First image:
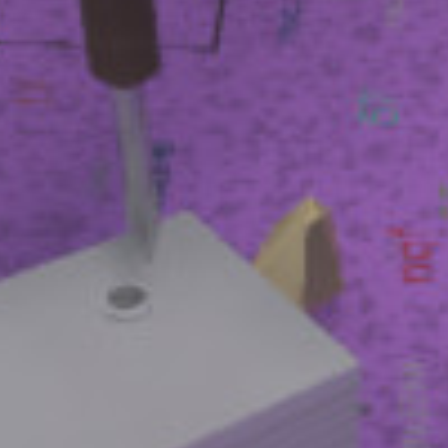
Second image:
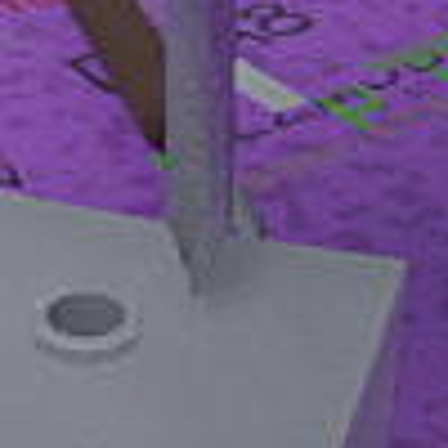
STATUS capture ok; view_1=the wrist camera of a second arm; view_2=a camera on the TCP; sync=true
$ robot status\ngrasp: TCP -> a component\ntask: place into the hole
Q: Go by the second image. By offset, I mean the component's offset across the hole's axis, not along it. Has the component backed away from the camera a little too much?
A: Yes
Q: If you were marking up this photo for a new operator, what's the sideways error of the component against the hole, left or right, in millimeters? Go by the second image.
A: Right, 9.4 mm
